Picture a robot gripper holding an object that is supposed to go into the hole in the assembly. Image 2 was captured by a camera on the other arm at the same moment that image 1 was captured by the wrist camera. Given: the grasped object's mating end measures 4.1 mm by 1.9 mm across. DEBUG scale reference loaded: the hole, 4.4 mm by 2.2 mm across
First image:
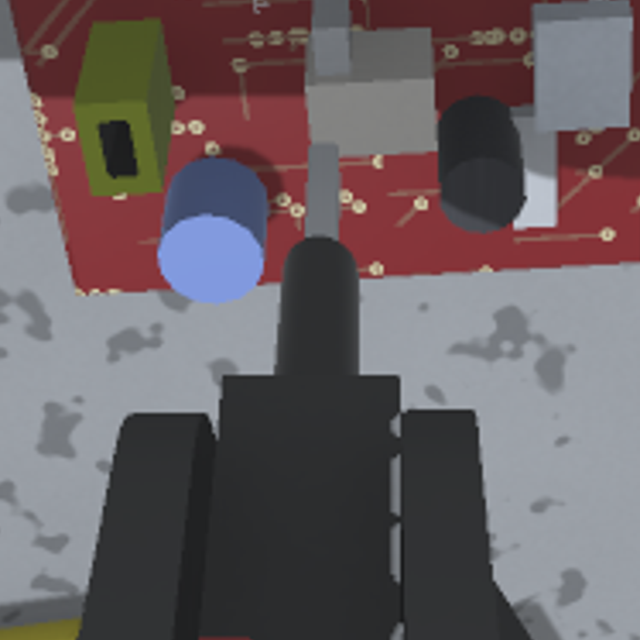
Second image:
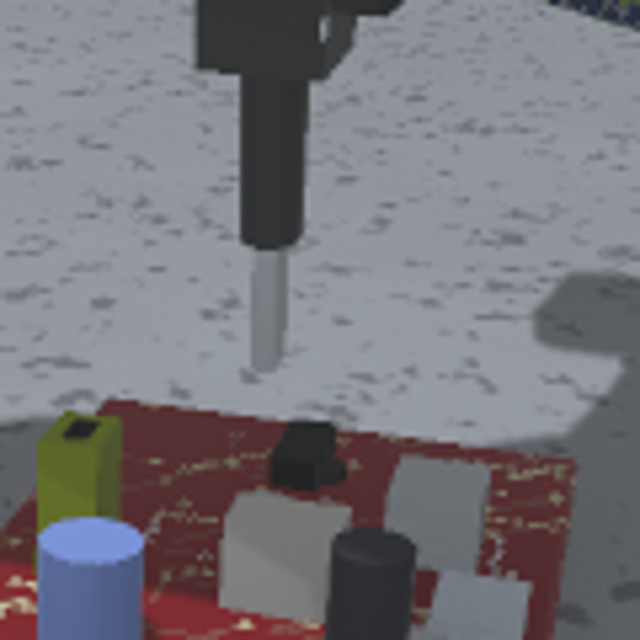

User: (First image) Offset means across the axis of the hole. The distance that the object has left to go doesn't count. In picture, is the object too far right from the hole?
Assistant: Yes
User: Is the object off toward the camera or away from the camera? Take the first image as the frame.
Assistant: toward the camera
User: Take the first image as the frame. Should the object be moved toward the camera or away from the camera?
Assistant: away from the camera
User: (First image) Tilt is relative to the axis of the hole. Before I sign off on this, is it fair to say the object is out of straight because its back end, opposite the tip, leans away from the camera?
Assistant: Yes
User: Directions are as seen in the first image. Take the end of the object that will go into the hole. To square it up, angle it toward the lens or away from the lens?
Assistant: Away from the lens
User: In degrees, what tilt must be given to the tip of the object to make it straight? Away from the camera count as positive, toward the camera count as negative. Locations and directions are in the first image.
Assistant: +5°
